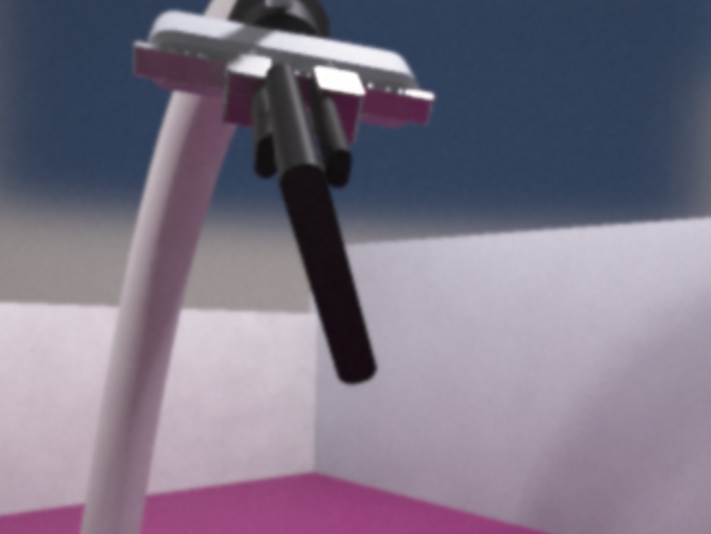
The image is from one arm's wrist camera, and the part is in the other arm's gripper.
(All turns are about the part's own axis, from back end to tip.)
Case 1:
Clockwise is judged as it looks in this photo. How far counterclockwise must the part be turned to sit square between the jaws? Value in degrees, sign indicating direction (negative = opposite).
-24
